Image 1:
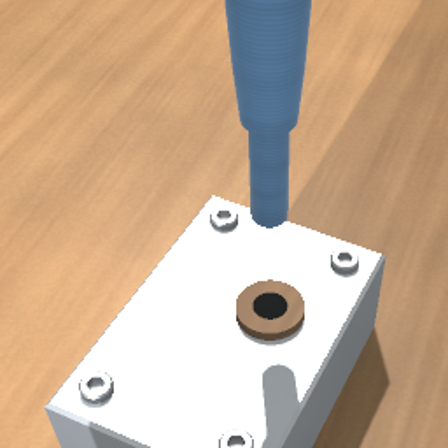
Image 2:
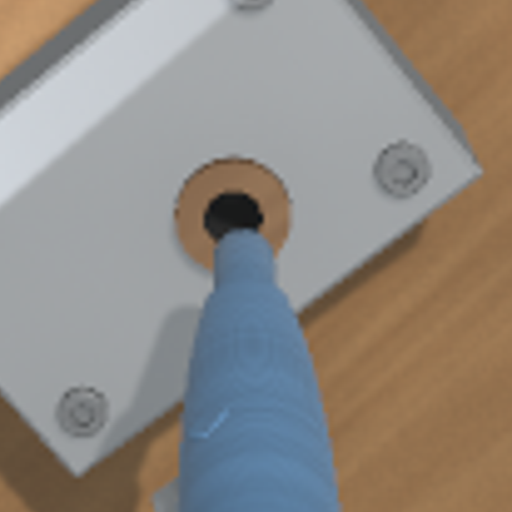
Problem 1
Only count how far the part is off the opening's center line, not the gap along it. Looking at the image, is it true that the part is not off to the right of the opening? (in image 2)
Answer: No
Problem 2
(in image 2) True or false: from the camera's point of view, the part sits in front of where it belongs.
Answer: True
